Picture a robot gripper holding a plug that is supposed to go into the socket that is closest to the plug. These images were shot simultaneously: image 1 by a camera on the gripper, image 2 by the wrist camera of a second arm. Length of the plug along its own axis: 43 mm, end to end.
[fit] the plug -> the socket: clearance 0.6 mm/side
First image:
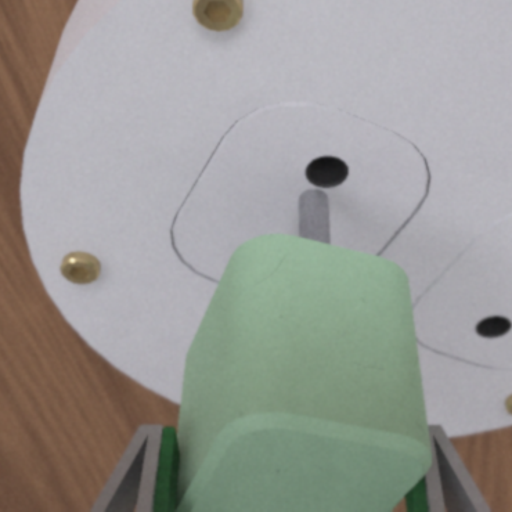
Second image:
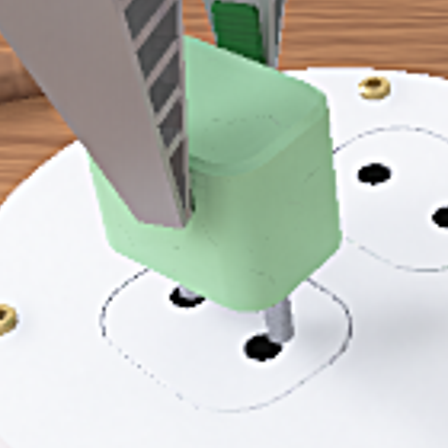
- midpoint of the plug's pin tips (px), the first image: (291, 239)
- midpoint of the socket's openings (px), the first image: (296, 213)
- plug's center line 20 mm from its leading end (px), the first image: (291, 347)
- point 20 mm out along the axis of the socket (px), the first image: (299, 317)
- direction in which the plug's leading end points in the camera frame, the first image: [0.00, -0.68, 0.73]
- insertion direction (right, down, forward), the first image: [-0.01, -0.68, 0.74]
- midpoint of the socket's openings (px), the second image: (225, 320)
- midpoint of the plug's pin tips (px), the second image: (236, 313)
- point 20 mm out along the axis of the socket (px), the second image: (208, 226)
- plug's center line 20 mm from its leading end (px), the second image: (220, 219)
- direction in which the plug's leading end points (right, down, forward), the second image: [0.07, 0.73, 0.68]
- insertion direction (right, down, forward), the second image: [0.07, 0.73, 0.68]
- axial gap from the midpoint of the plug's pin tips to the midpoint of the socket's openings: 2.9 mm
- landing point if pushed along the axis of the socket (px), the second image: (238, 326)
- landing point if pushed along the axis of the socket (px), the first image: (291, 225)
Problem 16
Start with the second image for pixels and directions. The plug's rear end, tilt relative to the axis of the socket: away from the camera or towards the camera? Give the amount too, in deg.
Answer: 1 deg towards
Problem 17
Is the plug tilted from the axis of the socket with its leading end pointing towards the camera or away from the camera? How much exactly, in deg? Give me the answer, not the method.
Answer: 1 deg away
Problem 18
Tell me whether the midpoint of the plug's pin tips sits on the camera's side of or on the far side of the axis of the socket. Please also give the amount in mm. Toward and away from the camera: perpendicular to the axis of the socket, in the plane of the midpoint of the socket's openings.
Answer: 2.0 mm to the camera's side
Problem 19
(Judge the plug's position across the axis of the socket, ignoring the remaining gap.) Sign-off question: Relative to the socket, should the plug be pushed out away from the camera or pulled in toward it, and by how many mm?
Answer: Out away from the camera, 2.0 mm
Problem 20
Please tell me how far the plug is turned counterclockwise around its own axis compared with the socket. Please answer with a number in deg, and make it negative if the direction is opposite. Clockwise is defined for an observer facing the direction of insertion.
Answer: 8
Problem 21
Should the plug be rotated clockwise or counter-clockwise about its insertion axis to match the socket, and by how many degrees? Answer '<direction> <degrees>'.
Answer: clockwise 8
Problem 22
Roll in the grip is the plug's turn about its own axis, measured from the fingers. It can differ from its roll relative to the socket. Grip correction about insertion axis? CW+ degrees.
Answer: -19°
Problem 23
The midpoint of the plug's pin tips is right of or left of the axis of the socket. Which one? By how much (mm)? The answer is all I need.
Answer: 2.0 mm right
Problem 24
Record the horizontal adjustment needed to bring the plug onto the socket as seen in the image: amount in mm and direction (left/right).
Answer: 2.0 mm left
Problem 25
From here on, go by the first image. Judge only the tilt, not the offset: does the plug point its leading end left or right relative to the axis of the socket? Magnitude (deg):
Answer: 1 deg right
